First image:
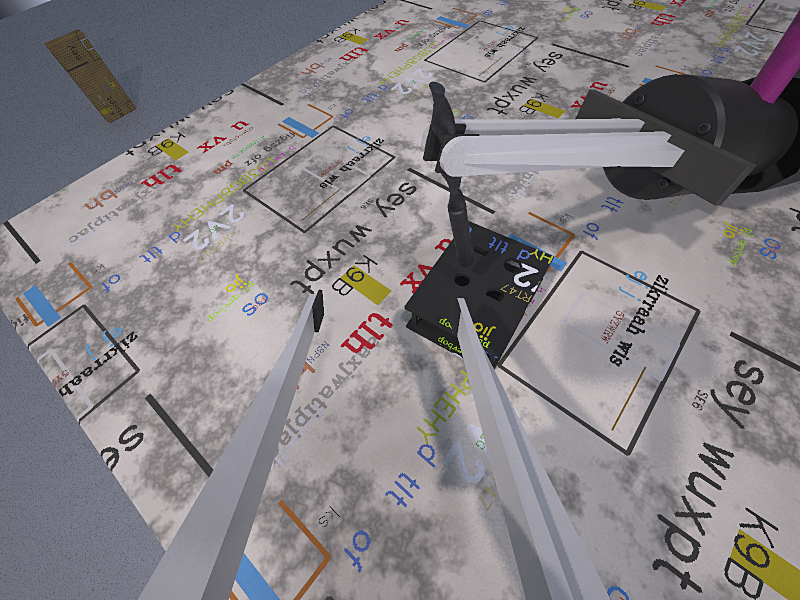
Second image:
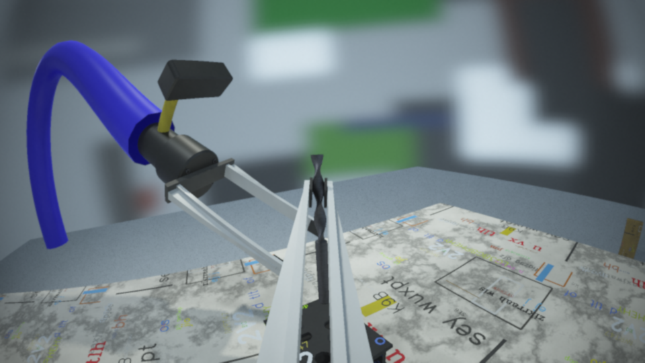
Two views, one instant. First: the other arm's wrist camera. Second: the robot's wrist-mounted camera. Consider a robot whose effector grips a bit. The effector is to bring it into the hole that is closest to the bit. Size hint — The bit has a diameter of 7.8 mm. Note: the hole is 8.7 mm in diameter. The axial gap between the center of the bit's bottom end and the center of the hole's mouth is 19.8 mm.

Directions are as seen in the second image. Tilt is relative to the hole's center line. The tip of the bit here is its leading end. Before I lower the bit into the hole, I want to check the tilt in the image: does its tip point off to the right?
No
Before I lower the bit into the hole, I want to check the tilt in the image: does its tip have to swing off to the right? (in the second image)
Yes
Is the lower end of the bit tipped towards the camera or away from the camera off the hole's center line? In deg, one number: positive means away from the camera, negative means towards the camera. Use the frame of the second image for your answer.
-11
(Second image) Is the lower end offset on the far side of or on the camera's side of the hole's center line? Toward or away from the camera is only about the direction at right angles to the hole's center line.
Far side
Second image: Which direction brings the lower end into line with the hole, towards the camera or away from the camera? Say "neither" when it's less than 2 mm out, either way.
neither
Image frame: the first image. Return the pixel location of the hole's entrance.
(462, 279)
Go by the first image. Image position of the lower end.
(466, 261)
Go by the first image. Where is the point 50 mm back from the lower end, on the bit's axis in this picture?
(454, 192)
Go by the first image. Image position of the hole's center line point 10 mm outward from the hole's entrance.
(463, 268)
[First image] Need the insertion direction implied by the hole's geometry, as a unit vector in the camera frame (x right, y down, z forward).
[0.06, 0.51, 0.86]
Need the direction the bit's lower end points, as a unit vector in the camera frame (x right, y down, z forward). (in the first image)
[0.25, 0.46, 0.85]
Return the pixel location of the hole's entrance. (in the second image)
(330, 324)
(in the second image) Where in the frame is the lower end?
(324, 302)
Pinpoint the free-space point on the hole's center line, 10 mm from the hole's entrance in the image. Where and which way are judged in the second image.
(329, 313)
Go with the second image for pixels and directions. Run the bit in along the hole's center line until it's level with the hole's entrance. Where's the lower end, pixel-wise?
(327, 323)
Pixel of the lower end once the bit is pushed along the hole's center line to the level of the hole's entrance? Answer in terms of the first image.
(462, 282)
